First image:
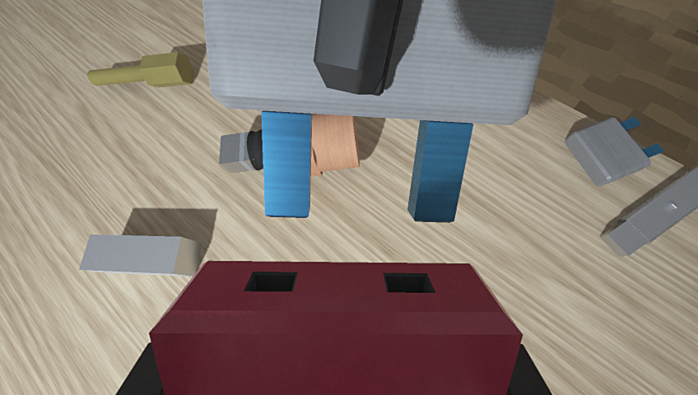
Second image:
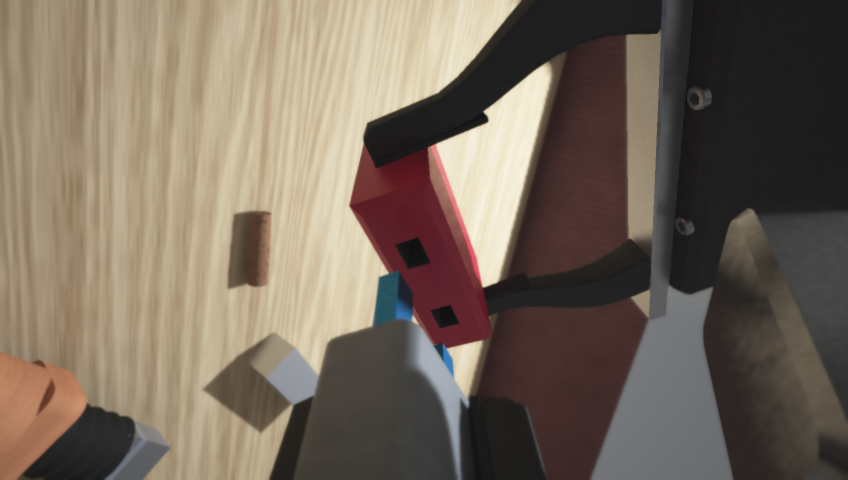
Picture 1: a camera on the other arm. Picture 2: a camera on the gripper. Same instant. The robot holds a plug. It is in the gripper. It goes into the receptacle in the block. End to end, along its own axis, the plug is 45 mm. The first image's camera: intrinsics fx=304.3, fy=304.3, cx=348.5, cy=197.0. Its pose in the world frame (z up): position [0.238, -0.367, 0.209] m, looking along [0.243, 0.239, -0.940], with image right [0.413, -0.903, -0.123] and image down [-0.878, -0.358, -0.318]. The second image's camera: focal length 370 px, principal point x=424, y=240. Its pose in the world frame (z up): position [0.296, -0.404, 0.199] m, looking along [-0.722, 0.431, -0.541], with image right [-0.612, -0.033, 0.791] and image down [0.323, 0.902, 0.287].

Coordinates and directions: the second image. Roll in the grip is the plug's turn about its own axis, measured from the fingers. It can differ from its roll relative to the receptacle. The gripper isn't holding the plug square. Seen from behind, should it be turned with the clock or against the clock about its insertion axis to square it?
It should be turned with the clock.
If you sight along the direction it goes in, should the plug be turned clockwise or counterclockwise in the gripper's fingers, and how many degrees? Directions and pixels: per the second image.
Clockwise, 24.1 degrees
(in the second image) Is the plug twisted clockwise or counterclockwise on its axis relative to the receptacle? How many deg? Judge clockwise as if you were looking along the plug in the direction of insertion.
2.5 degrees counterclockwise
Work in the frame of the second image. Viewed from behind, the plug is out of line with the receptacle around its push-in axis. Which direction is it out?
Counterclockwise
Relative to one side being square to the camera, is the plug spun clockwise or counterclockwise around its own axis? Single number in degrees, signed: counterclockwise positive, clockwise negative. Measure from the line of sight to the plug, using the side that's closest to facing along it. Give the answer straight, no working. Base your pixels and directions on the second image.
22.8
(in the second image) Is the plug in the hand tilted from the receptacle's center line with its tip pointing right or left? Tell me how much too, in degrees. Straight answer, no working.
0.9 degrees right
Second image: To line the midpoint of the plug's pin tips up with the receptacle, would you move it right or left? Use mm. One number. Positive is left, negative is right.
-2.6
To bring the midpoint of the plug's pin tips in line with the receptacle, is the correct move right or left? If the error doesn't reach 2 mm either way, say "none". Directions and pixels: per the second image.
Right
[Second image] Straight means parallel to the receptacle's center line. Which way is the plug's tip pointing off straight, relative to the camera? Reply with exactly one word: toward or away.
away
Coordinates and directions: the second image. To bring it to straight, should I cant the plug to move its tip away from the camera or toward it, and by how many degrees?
Tip toward the camera, 2.1°
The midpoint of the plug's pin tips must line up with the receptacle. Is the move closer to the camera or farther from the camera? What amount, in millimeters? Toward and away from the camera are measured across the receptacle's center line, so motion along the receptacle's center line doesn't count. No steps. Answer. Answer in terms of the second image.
2.2 mm farther
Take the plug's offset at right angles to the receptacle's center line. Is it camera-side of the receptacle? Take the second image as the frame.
Yes.
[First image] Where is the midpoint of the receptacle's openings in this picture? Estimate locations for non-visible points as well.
x=340, y=281
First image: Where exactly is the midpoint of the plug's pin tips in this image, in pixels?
x=360, y=215
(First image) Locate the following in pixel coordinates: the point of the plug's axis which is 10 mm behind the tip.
x=365, y=152
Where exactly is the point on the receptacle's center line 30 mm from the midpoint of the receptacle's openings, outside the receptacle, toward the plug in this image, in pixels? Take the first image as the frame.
x=343, y=84
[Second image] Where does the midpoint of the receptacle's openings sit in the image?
x=430, y=287
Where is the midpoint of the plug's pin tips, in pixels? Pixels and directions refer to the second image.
x=419, y=320
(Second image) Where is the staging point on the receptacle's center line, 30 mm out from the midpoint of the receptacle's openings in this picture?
x=437, y=420
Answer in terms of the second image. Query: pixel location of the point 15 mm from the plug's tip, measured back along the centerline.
x=419, y=389
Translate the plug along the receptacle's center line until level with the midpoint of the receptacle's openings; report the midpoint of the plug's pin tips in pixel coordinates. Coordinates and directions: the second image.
x=418, y=281
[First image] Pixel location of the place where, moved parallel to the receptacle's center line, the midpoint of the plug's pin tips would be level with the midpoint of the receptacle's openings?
x=357, y=275
